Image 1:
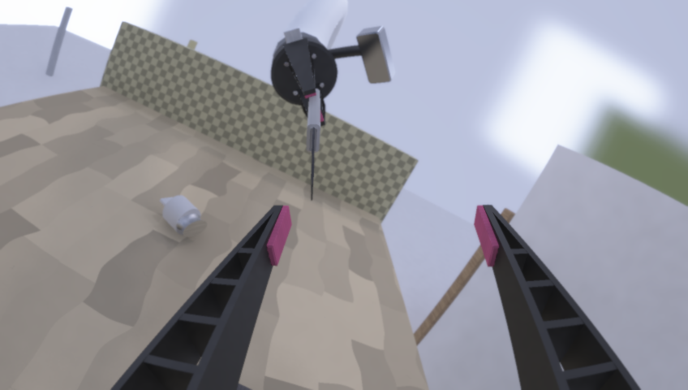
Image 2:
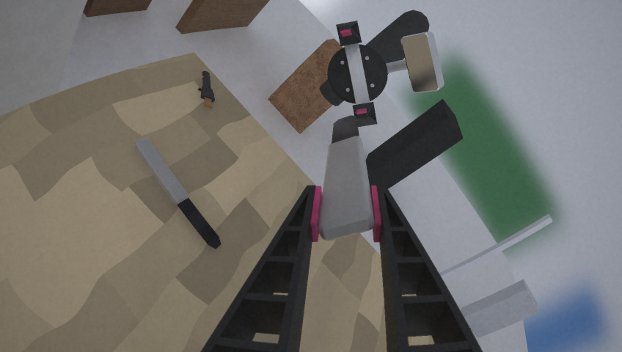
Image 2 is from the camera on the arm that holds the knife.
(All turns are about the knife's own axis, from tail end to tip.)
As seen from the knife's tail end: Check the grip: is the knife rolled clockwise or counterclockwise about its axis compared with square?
counterclockwise

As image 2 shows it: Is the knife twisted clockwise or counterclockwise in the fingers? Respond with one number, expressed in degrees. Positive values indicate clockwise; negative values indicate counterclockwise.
-18

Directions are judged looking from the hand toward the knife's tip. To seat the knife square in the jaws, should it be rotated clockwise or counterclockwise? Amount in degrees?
clockwise, 18 deg

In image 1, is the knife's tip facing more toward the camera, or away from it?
toward

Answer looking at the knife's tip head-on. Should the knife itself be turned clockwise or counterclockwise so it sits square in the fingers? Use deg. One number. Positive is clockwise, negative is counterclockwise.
-18
